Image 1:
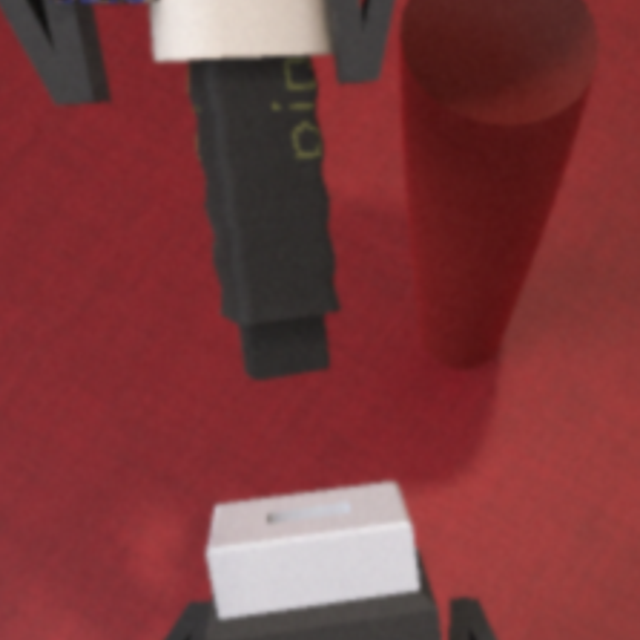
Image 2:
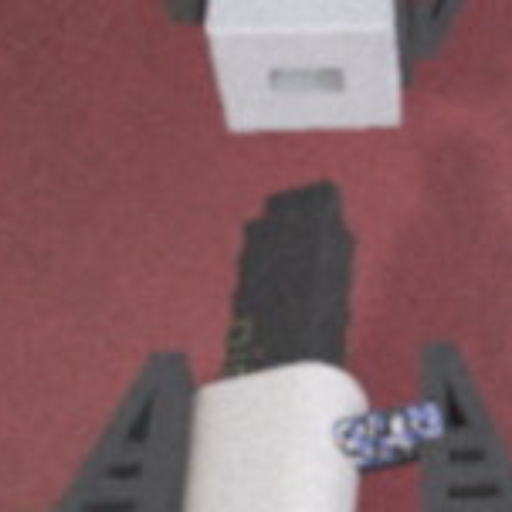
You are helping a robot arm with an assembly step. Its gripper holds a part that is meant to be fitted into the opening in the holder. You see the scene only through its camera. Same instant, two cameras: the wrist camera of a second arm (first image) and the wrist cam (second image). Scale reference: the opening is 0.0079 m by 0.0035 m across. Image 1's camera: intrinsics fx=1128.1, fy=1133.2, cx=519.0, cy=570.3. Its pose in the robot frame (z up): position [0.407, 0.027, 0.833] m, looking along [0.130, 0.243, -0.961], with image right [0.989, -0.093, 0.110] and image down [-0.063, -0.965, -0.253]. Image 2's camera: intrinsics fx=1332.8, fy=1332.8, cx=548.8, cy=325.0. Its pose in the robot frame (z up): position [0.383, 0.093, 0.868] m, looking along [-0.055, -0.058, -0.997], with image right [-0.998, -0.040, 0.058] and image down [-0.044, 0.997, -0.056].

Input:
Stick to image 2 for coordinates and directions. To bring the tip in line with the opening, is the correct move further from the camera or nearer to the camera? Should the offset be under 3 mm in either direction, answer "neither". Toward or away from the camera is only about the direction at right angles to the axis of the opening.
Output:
Nearer

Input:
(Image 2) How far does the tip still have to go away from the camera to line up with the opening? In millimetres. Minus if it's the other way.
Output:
-4.0

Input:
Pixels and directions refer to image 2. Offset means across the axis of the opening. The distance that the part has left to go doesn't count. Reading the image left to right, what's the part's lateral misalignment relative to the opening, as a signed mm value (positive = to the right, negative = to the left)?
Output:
+0.6 mm

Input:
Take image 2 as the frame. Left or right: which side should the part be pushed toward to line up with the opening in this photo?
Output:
left

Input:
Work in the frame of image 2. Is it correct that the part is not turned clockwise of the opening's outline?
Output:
Yes

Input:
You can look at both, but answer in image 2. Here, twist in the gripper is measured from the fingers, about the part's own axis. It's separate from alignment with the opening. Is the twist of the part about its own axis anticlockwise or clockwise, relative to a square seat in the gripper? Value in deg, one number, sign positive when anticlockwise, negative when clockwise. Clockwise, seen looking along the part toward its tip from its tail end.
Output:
18

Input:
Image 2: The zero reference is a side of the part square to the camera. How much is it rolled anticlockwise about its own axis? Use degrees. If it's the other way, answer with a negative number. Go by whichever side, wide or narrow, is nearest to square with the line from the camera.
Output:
29

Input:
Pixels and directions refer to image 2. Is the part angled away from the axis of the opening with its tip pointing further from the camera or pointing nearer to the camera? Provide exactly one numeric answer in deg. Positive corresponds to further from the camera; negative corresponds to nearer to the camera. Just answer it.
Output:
2

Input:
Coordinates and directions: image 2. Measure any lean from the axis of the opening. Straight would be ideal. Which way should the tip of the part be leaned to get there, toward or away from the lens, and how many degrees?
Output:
Toward the lens, 2°

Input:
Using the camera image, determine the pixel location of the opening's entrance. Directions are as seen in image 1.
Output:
(308, 512)

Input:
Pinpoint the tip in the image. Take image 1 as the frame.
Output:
(288, 372)

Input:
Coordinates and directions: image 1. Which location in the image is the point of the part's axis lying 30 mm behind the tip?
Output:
(244, 21)

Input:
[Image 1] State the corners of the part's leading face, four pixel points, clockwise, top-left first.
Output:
(244, 375), (320, 362), (332, 369), (254, 382)

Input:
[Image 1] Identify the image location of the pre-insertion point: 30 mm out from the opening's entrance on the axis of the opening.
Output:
(257, 182)

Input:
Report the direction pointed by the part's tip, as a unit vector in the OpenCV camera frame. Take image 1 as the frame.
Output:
[0.04, 0.91, 0.41]

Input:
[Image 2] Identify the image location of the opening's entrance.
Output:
(306, 81)

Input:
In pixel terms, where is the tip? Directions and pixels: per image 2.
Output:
(305, 196)

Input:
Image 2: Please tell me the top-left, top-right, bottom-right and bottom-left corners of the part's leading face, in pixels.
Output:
(263, 194), (333, 176), (346, 198), (277, 216)

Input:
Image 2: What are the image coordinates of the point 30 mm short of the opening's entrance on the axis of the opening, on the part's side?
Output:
(291, 301)

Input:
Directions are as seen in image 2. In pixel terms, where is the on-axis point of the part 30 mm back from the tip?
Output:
(277, 434)

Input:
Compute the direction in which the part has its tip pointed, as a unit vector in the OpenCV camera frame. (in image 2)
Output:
[-0.04, -0.75, 0.66]

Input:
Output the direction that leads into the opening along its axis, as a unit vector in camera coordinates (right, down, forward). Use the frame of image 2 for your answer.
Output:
[-0.07, -0.78, 0.62]

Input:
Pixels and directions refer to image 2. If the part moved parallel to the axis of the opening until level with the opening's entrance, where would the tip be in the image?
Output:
(310, 110)

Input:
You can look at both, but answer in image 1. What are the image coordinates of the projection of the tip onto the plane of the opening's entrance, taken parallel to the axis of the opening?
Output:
(308, 500)

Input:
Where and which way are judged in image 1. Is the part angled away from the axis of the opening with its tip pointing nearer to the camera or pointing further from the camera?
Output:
Further

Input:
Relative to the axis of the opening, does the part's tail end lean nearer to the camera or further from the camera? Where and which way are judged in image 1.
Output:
Nearer
